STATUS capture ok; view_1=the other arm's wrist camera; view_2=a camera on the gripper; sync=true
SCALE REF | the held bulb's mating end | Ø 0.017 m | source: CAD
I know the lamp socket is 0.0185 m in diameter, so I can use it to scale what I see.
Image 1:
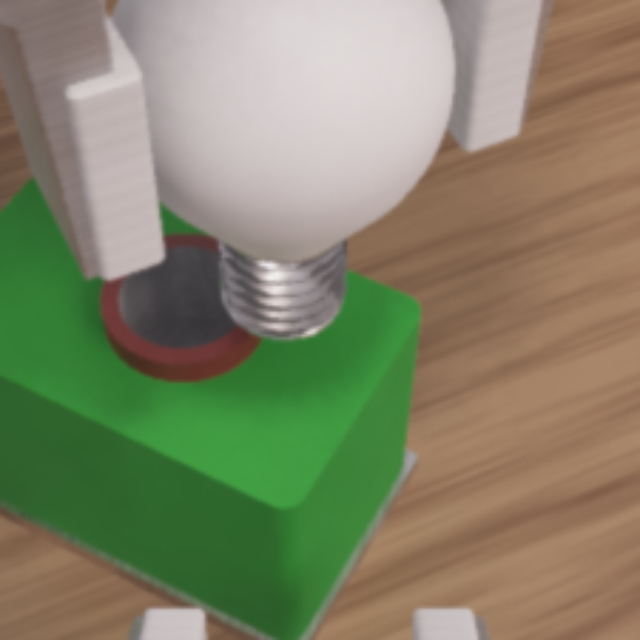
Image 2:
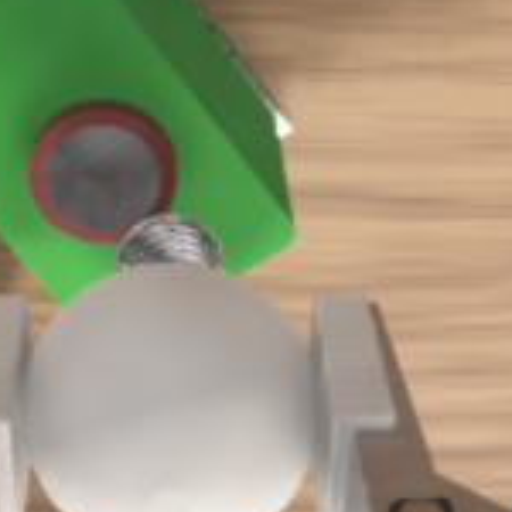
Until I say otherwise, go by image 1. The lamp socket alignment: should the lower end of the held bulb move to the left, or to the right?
left

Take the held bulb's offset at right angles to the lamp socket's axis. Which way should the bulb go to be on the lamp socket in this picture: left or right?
left

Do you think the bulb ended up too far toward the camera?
Yes

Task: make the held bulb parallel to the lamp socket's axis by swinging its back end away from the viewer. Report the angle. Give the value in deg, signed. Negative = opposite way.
0
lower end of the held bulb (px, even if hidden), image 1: (283, 294)
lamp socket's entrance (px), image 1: (184, 296)
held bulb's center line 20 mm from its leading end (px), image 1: (282, 193)
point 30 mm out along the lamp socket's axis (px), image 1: (166, 145)
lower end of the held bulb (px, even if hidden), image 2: (170, 258)
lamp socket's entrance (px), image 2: (102, 179)
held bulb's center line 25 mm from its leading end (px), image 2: (170, 348)
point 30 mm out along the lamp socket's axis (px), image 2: (92, 278)
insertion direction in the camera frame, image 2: [0.00, -0.40, 0.91]
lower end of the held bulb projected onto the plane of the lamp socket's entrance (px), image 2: (170, 237)
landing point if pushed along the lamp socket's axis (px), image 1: (284, 323)

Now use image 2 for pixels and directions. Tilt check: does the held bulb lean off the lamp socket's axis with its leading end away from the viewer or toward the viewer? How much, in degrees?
0°
